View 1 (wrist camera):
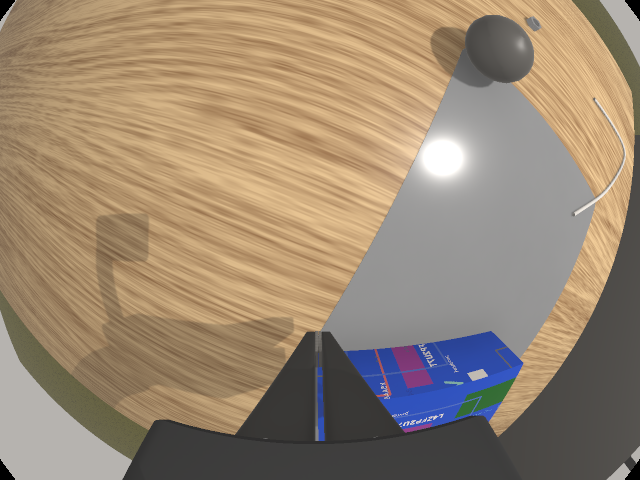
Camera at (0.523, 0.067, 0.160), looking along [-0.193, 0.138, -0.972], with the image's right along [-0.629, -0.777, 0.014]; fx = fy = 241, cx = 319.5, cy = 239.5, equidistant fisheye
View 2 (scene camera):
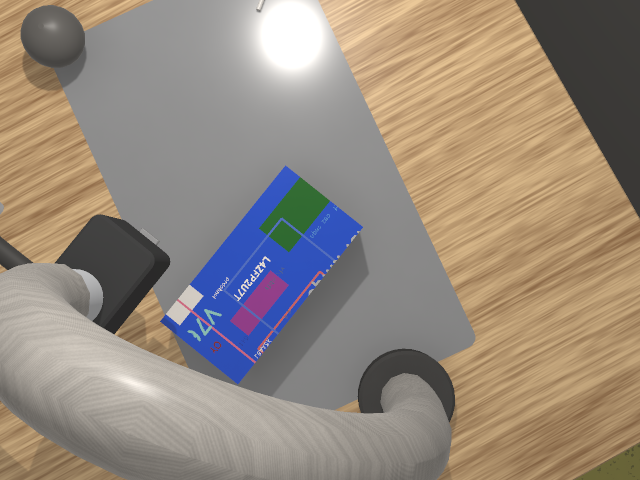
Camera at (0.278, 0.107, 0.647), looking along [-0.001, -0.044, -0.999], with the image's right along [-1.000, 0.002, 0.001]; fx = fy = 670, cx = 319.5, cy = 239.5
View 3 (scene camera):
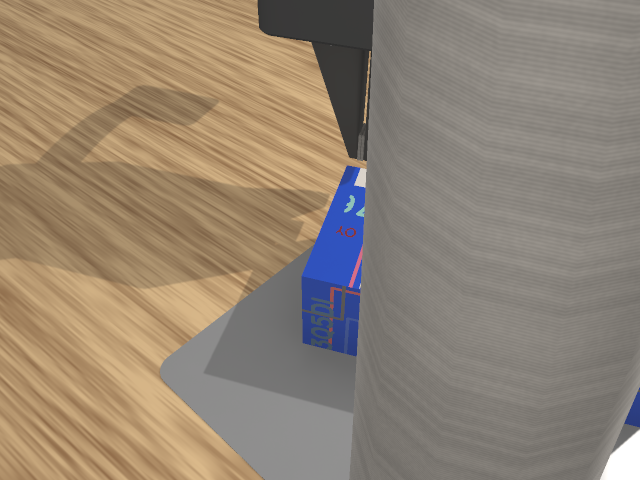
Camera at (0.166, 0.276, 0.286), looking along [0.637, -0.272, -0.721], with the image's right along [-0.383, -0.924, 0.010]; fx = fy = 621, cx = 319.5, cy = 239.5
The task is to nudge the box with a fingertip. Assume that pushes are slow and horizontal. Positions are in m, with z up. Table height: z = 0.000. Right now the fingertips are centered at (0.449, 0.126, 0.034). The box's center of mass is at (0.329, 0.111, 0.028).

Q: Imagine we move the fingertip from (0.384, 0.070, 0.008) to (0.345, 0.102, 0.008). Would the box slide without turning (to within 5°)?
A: Yes
